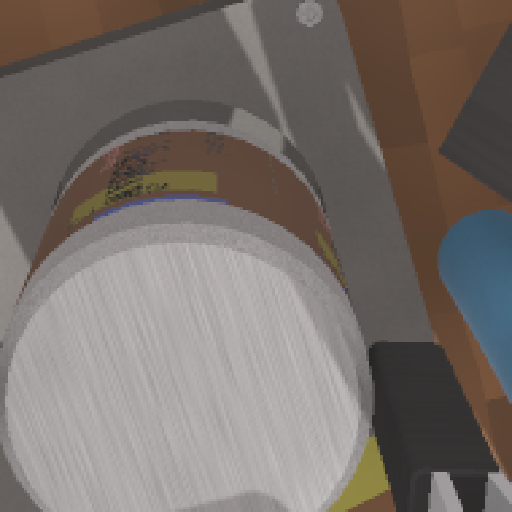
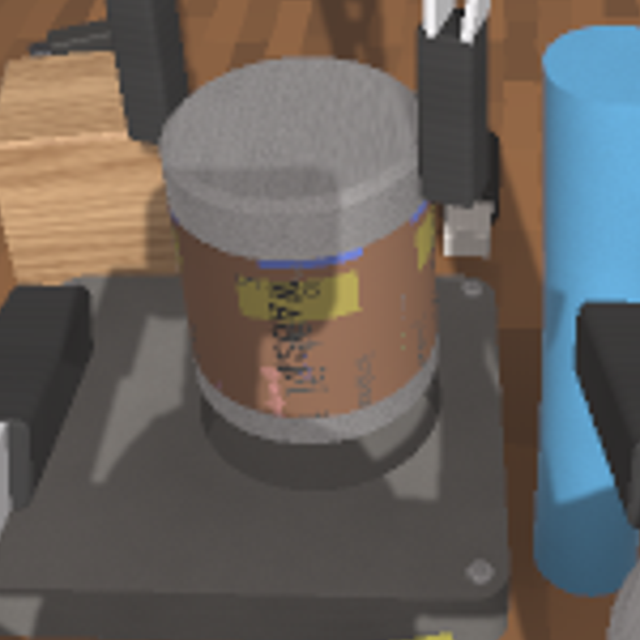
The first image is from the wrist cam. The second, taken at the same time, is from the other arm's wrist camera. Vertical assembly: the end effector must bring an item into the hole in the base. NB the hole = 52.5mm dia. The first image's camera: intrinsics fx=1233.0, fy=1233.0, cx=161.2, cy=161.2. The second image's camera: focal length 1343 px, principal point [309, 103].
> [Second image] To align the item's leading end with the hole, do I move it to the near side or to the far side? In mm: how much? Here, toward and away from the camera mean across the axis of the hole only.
0 mm
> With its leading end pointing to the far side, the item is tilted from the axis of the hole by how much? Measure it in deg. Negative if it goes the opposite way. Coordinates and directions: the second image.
0
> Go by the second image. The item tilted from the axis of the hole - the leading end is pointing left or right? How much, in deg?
0 deg
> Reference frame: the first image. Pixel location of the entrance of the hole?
[188, 235]
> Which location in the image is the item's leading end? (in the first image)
[188, 255]
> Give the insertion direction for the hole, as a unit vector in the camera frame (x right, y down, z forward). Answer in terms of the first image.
[0.03, -0.27, 0.96]
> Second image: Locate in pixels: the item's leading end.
[316, 358]
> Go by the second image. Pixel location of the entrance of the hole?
[320, 395]
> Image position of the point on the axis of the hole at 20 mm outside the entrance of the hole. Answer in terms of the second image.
[314, 327]
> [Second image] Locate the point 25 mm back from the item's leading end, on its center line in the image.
[308, 268]
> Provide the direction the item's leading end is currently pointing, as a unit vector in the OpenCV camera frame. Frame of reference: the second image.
[0.07, 0.83, 0.55]
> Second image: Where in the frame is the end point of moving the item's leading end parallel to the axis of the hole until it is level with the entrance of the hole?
[320, 395]
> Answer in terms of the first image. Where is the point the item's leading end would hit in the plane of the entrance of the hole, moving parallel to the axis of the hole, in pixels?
[188, 235]
